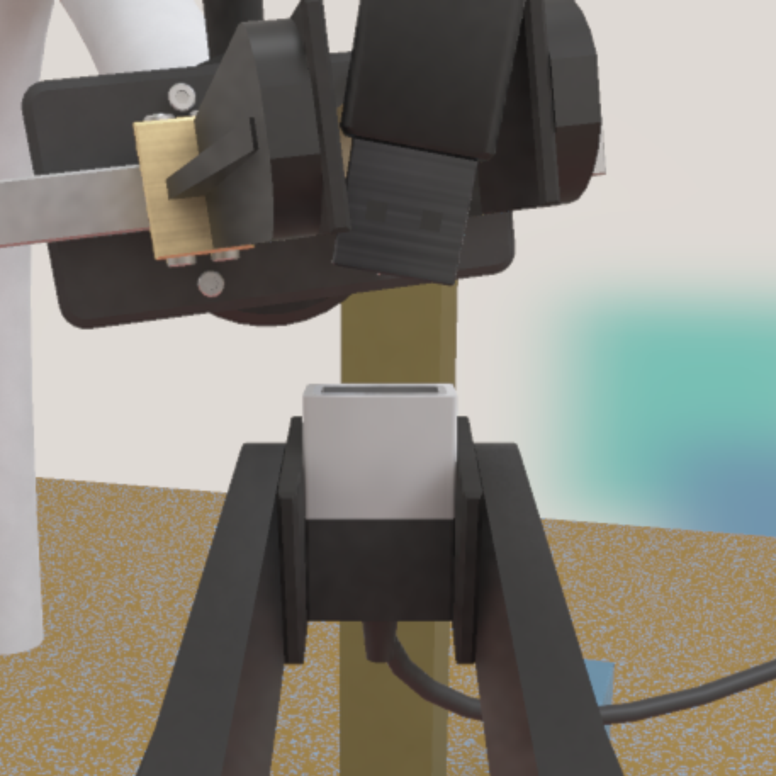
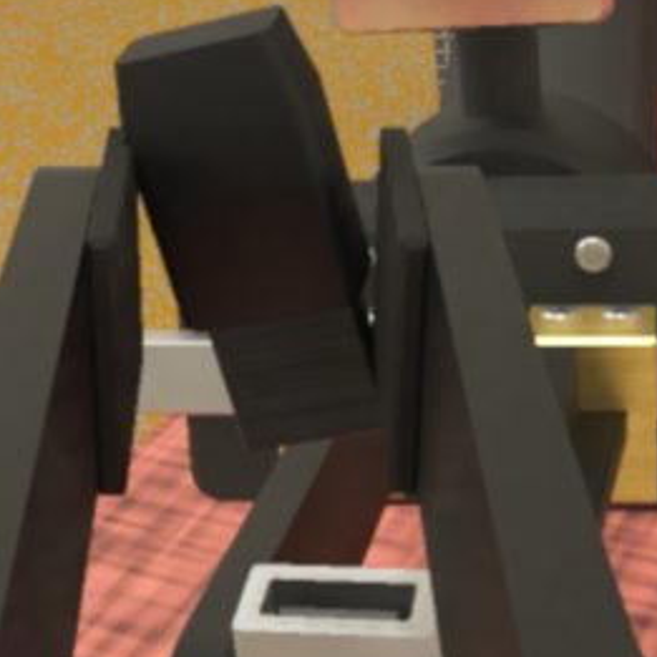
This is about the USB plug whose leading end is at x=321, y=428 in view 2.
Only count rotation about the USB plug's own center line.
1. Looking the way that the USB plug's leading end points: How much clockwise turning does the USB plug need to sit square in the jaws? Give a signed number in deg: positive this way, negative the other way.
-11

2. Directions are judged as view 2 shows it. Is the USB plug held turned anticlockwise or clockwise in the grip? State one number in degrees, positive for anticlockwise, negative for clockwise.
-11

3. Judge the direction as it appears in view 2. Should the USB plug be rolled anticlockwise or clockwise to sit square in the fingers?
anticlockwise

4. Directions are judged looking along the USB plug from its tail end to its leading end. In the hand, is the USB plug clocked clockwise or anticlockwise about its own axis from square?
clockwise
